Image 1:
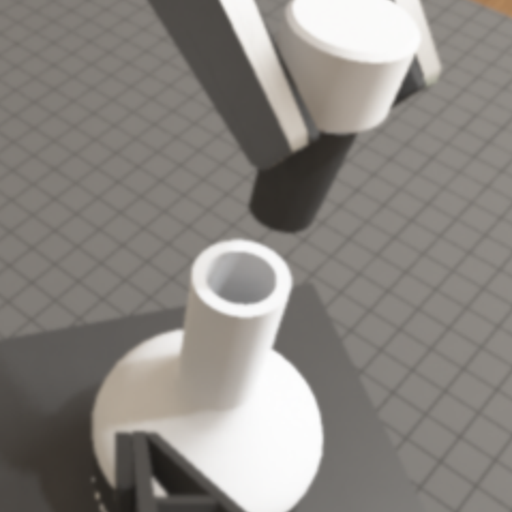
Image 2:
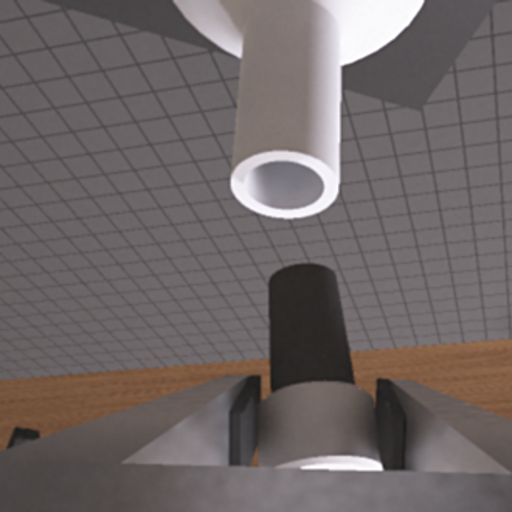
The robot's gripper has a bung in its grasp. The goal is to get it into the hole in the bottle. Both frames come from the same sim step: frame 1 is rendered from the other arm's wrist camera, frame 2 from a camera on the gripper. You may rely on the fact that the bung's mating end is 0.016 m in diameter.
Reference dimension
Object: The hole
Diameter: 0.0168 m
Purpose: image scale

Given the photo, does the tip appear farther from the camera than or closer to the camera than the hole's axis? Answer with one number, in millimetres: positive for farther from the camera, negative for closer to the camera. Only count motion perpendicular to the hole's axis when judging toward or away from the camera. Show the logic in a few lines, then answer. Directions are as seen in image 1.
Image 1: tip at (281, 210), hole at (241, 277)
Image 2: tip at (302, 281), hole at (284, 186)
Let g be the gap along the axis, d the offset away from image 1's camera, and s the offset to the right in image 1
s ≈ 4.8 mm
In image 1 it looks 15.2 mm out along the axis: 0.66 g + 0.75 d - 0.01 s = 15.2
In image 2 it looks 18.3 mm out along the axis: 0.8 g - 0.41 d + 0.43 s = 18.3
Solving: g = 21.2 mm, d = 1.7 mm
Answer: 1.7
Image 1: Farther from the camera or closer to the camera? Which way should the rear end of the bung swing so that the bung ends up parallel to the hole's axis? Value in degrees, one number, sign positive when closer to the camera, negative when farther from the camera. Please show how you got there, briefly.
If it were straight, the bung would be seen about 47° from end-on
It's seen about 52° from end-on
Its rear end leans 52 - 47 = 5° farther from the camera, so its tip points closer to the camera
Answer: 5
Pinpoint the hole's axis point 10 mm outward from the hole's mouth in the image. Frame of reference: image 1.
(248, 247)
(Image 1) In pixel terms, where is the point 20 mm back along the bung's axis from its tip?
(312, 129)
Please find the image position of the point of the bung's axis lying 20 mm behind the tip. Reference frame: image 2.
(311, 371)
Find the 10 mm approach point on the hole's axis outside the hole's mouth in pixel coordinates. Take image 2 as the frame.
(282, 226)
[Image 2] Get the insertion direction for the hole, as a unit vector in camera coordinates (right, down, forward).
[0.03, -0.91, 0.40]
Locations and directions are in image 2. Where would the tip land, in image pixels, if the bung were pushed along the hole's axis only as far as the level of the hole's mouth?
(305, 194)
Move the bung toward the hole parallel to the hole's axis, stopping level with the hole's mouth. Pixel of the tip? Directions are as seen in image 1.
(263, 276)
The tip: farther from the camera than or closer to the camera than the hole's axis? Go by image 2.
farther
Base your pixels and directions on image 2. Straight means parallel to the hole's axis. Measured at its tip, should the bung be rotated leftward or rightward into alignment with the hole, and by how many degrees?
Rightward, 7°
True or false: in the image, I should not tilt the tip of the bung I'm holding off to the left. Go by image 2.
True
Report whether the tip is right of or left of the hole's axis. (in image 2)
right
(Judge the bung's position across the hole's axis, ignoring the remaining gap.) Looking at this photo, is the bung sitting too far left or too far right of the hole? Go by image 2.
It's sitting too far right.
